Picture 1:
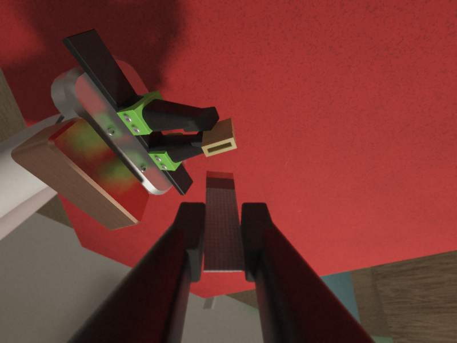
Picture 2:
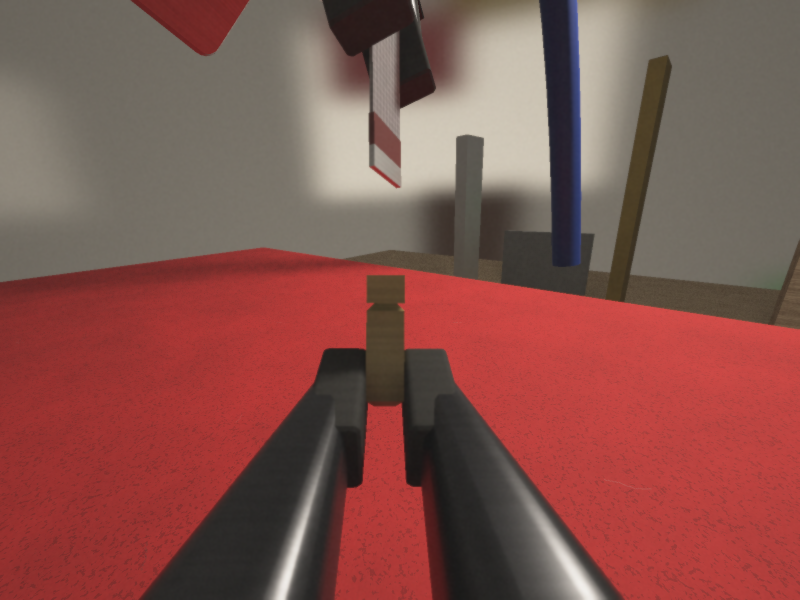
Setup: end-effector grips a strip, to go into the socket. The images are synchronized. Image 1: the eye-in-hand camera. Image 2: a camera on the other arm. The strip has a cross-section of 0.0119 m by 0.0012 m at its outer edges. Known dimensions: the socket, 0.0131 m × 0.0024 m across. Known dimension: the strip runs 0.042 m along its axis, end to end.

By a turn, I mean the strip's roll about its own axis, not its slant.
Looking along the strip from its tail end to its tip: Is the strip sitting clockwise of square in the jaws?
yes

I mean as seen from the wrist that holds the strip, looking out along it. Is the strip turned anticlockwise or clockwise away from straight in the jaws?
clockwise

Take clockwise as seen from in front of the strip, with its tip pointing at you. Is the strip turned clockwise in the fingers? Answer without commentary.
no

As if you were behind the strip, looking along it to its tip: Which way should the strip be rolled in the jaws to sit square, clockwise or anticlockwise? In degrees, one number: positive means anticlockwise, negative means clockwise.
+8

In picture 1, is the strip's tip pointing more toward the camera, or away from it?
away
